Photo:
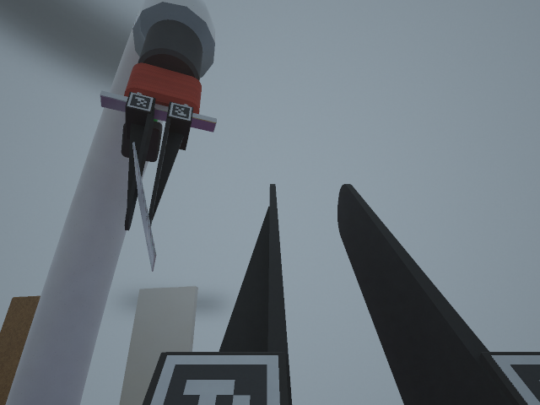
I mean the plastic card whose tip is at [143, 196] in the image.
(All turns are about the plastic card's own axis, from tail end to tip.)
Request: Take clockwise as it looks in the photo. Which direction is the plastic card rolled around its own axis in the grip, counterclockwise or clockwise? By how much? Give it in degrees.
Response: Counterclockwise, 19°
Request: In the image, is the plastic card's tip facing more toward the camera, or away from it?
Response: Toward
